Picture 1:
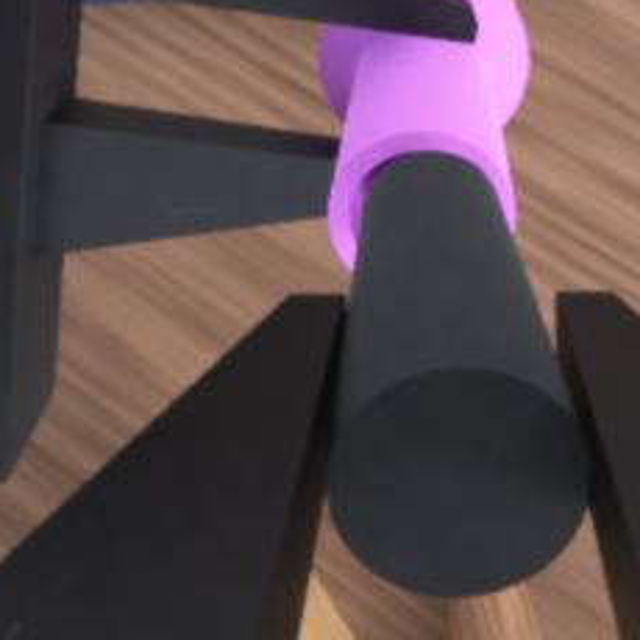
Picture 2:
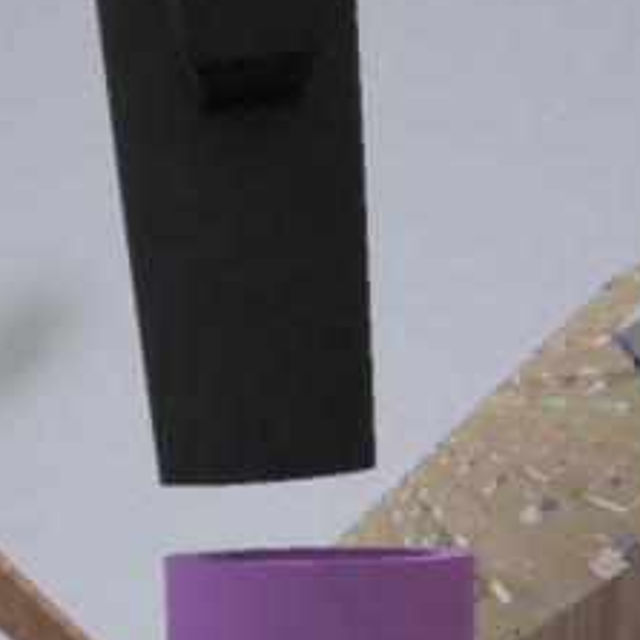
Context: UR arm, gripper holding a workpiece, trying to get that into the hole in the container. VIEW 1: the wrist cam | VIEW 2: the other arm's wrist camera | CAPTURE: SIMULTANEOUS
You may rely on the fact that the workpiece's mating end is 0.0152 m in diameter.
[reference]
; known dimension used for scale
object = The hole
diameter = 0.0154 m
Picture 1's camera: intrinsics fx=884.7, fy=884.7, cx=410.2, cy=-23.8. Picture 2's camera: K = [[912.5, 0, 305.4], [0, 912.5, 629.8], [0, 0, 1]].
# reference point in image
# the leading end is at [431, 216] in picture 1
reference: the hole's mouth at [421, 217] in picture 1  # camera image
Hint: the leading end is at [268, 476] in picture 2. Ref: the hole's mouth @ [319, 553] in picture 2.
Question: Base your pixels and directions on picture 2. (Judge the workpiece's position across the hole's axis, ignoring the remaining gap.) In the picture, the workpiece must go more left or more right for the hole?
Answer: More right
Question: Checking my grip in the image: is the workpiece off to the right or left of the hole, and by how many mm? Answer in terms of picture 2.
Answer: Left, 3.2 mm
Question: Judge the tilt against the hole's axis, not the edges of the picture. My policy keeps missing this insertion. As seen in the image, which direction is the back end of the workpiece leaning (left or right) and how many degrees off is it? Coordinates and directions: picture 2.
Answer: Left, 4 degrees
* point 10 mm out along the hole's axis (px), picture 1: [421, 272]
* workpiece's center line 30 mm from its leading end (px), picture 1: [453, 427]
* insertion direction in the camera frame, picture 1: [0.02, -0.26, 0.97]
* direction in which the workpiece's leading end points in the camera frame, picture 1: [-0.02, -0.20, 0.98]
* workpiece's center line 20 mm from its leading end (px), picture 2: [240, 151]
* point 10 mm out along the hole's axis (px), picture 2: [317, 394]
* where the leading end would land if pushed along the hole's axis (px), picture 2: [270, 554]
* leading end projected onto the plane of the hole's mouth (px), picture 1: [431, 191]
